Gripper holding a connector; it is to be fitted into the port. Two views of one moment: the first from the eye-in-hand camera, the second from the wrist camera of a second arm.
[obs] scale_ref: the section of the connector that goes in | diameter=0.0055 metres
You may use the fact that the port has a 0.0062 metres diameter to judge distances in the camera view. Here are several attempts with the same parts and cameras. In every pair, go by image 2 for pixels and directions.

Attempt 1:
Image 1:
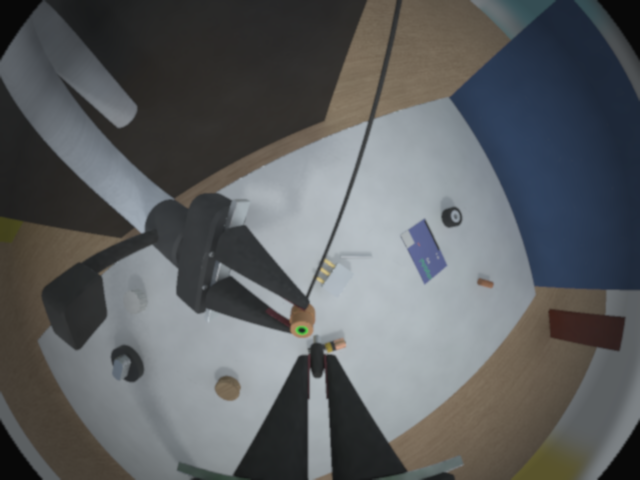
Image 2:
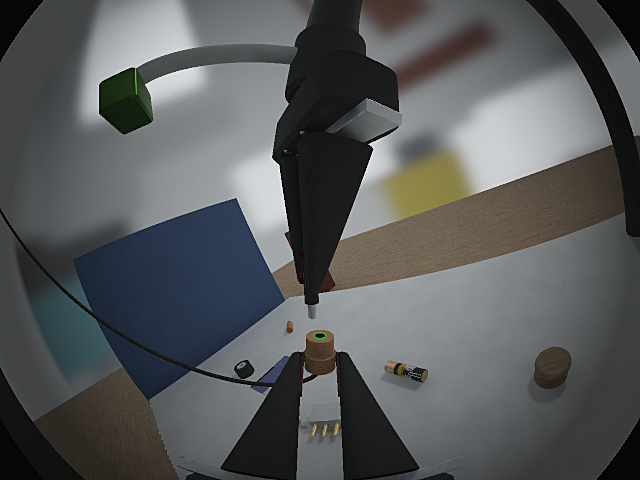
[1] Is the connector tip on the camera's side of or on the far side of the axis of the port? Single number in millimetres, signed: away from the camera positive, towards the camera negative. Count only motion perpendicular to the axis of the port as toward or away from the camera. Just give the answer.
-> 9.9
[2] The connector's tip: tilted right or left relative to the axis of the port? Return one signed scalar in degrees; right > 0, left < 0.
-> 2
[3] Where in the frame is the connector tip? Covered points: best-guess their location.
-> (312, 318)
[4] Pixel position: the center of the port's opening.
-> (319, 335)
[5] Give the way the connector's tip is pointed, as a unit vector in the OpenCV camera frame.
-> [0.04, 1.00, 0.09]

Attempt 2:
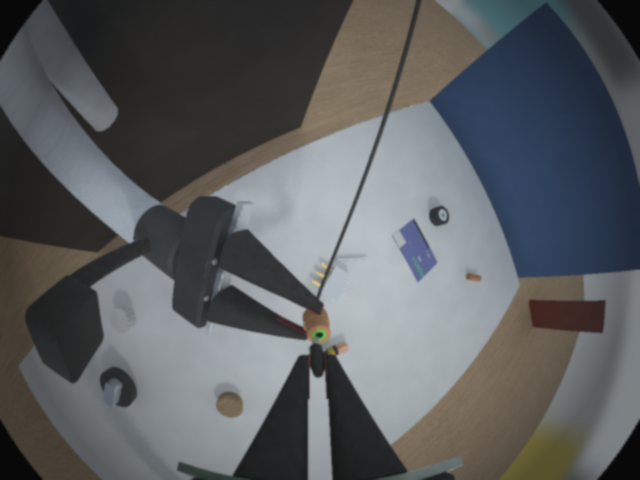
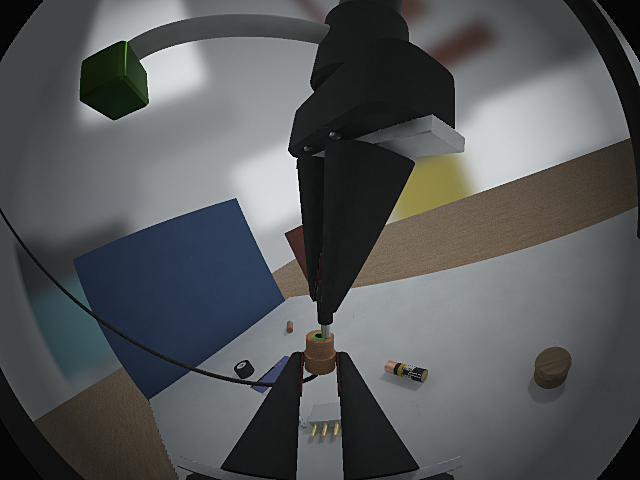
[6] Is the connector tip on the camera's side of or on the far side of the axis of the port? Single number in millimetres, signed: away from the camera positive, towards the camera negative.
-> -1.8
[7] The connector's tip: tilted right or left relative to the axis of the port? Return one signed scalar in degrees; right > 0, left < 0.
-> 2
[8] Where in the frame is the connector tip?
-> (326, 336)
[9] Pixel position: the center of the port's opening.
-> (319, 335)
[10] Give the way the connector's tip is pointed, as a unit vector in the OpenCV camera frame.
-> [0.04, 0.98, 0.18]

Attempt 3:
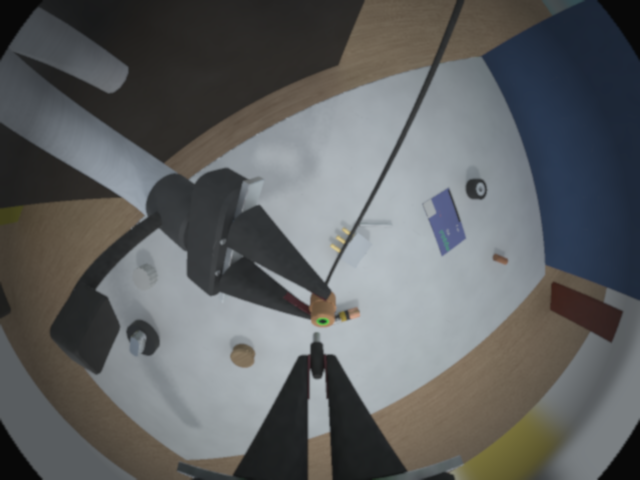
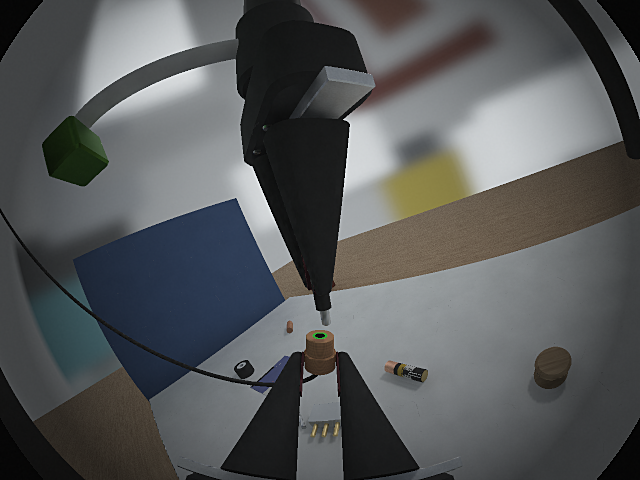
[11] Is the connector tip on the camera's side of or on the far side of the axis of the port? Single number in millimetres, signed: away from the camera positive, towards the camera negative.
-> -2.8
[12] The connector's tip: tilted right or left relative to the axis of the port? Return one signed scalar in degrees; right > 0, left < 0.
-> 10
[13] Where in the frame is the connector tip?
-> (326, 324)
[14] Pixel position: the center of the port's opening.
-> (319, 335)
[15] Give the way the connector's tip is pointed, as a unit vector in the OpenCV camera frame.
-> [0.17, 0.98, 0.10]

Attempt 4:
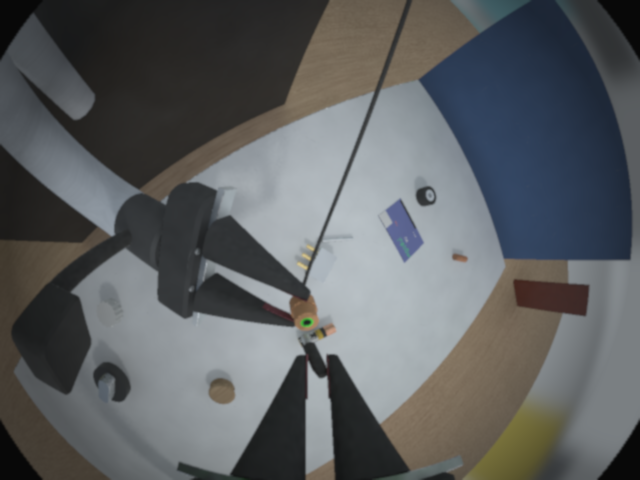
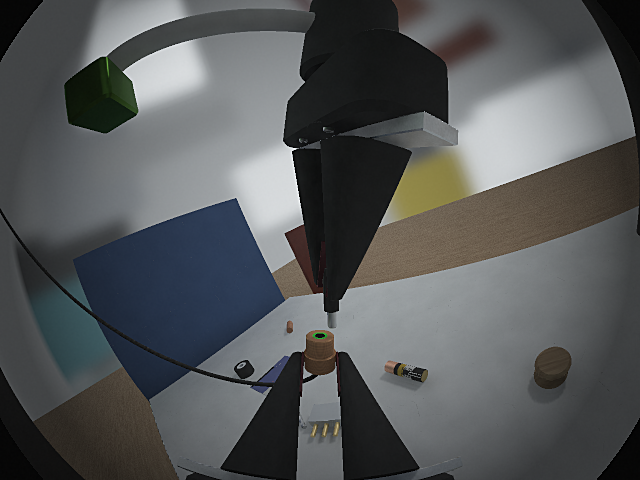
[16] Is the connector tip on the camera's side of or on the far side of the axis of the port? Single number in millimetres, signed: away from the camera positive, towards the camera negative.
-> -0.2
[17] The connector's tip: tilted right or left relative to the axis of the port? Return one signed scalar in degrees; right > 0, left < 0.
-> 3
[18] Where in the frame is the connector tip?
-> (332, 327)
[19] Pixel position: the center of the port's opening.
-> (319, 335)
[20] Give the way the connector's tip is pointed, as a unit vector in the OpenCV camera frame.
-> [0.05, 1.00, -0.06]

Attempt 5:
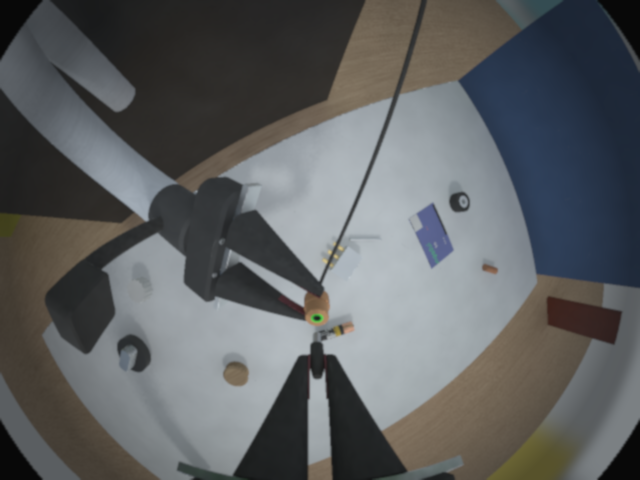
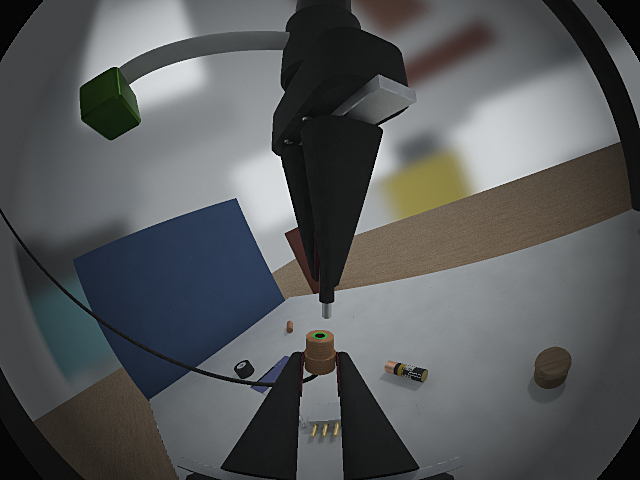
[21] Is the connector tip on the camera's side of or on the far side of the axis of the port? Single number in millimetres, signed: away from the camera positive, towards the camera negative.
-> 1.2
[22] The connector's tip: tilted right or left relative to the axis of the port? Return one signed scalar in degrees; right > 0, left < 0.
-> 0
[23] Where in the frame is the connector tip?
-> (326, 317)
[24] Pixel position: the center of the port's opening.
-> (319, 335)
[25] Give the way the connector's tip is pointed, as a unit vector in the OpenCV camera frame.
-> [0.00, 1.00, 0.07]
